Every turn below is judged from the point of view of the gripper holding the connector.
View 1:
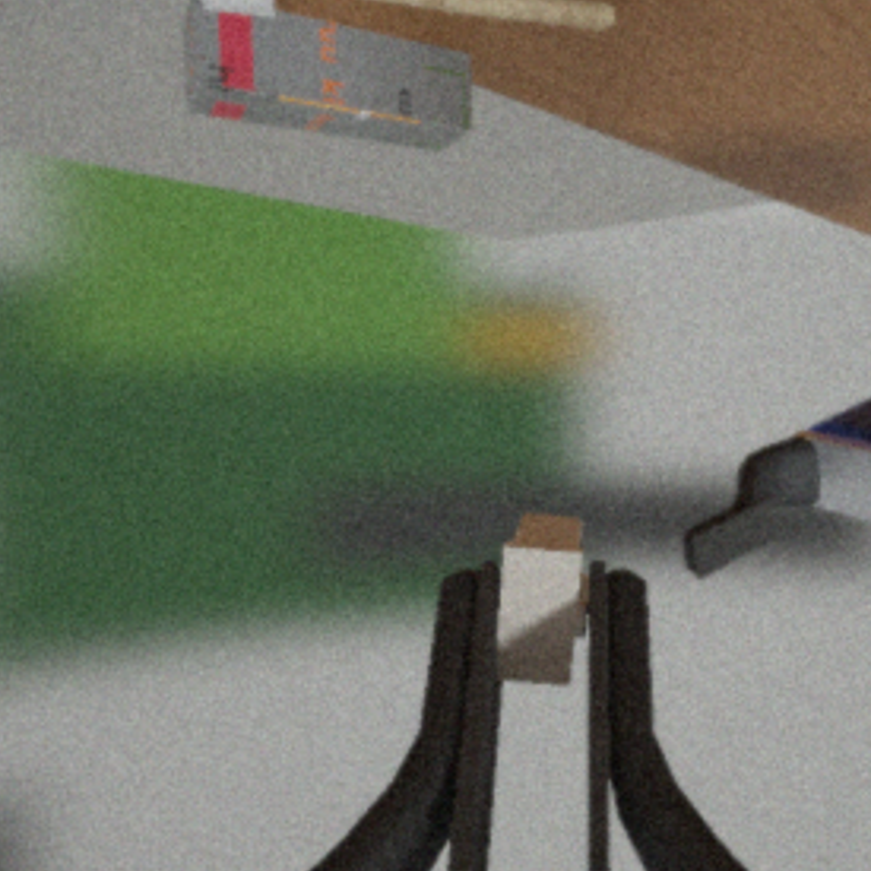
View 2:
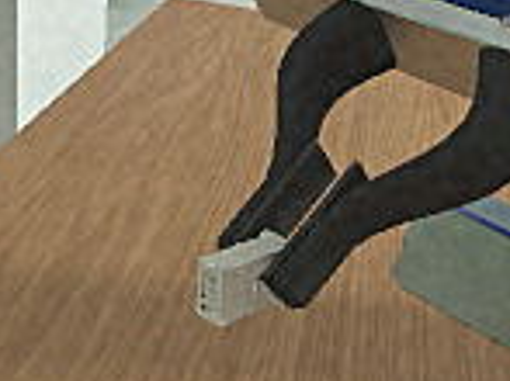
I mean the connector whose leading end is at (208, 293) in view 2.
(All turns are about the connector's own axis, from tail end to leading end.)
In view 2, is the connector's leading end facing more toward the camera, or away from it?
Toward
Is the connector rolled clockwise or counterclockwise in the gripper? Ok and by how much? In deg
Clockwise, 5°
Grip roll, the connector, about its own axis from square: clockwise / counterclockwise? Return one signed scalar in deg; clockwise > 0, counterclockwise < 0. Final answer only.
5
